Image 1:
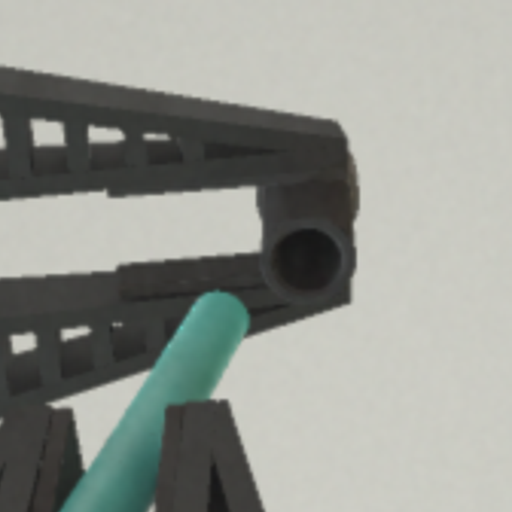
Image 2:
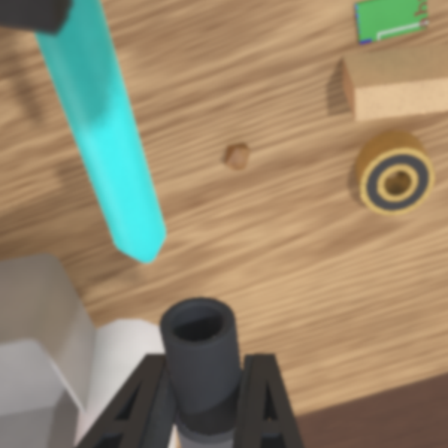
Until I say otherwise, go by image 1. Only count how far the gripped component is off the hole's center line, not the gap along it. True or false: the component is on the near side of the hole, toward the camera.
True

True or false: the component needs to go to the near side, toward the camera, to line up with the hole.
False

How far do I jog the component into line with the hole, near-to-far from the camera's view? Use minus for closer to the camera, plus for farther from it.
+2.4 mm

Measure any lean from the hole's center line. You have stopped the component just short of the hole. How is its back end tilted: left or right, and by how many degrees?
Left, 11°

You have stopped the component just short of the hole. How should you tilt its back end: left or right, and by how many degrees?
Right, 11°

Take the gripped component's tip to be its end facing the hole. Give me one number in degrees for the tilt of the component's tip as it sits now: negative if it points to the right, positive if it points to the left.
-11°

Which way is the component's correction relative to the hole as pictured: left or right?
Right
